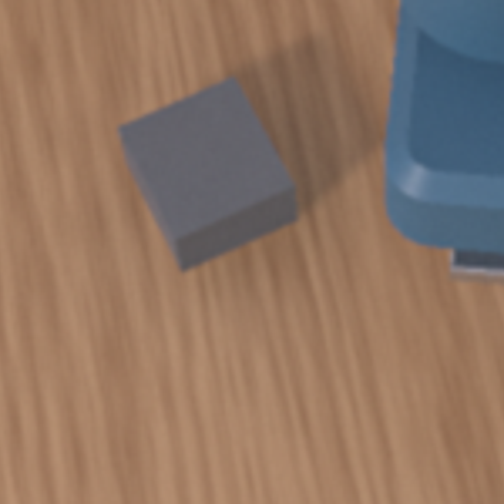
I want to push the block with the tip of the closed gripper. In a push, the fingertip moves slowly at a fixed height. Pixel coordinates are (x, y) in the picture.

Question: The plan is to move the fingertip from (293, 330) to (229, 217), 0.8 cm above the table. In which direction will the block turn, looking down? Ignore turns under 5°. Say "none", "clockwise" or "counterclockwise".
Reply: none
